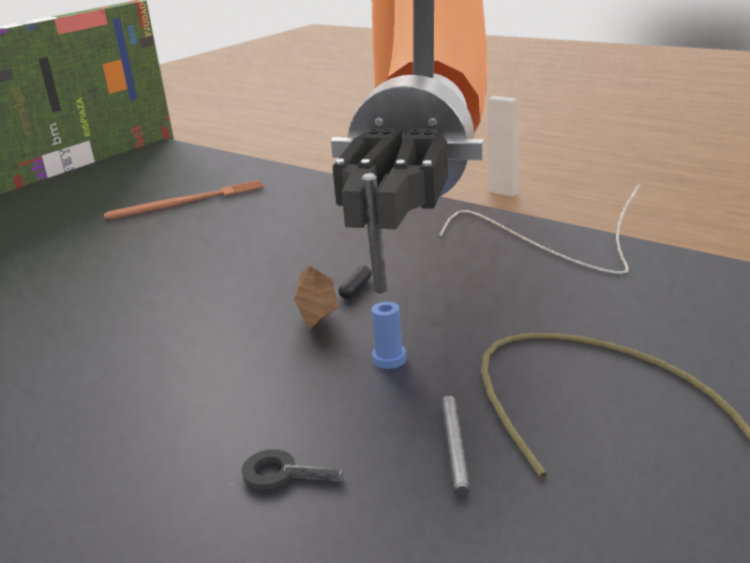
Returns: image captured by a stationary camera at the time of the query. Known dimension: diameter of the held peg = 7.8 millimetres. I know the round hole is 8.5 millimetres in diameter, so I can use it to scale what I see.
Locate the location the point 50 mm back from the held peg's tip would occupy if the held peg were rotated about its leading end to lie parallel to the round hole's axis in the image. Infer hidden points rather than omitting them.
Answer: (374, 209)
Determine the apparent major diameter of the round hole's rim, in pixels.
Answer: 15 px
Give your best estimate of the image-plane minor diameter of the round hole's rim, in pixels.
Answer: 7 px
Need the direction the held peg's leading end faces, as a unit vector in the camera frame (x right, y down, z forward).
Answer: [0.09, 0.87, 0.48]
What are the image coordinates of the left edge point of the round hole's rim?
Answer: (378, 308)
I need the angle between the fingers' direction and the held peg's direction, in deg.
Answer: 89.9 degrees
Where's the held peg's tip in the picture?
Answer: (381, 291)
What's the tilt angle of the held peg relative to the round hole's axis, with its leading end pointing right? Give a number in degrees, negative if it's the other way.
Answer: 1.0
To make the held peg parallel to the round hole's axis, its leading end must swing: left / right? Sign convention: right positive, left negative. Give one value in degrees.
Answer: -1.0
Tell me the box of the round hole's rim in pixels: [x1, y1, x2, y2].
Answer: [378, 304, 392, 311]
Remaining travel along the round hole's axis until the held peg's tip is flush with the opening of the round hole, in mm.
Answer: 11.0 mm
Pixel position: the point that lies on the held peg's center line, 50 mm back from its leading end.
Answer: (372, 211)
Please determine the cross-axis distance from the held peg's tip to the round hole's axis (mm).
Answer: 1.7 mm
